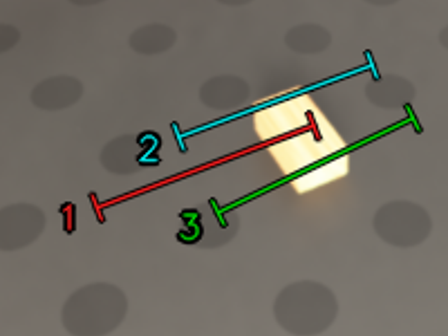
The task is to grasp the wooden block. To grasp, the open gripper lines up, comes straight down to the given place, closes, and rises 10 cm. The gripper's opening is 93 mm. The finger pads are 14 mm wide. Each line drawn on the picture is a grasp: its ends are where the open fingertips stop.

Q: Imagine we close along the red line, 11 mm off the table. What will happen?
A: A finger hits the wooden block on the way in.
